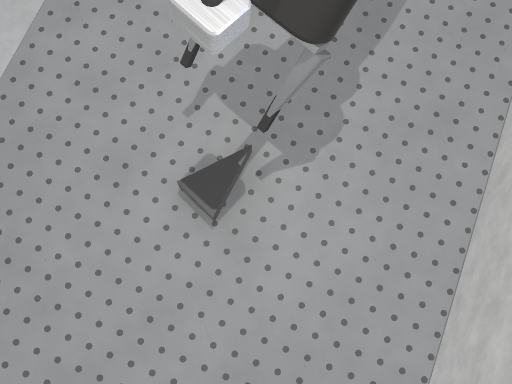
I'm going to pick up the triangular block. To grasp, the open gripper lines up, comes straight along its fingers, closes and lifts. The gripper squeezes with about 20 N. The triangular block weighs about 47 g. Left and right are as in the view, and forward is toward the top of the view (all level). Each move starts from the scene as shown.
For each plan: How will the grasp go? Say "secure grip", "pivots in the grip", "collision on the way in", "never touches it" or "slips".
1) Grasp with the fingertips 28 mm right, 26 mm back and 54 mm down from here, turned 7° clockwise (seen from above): never touches it
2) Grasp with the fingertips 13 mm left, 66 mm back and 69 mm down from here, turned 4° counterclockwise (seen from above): secure grip
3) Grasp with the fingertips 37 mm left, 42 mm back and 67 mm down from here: collision on the way in
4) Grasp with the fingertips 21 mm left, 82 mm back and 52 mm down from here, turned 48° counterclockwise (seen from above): never touches it
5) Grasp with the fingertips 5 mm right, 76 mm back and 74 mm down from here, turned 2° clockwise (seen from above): secure grip
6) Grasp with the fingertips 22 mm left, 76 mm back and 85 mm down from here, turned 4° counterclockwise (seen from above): collision on the way in
